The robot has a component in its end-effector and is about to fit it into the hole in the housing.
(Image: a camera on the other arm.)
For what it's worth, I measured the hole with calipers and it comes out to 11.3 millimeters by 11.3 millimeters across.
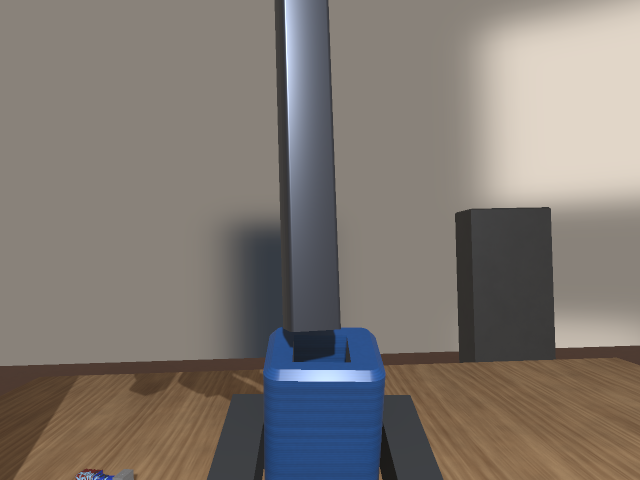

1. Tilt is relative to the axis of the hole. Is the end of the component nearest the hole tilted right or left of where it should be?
right
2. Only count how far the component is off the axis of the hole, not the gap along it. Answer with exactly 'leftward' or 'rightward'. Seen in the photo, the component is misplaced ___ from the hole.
leftward
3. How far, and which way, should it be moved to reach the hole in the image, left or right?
2.1 mm right
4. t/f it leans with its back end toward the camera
false
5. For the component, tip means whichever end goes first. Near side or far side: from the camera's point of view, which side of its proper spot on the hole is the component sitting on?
Far side
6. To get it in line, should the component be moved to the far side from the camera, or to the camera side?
To the camera side, 0.8 mm.
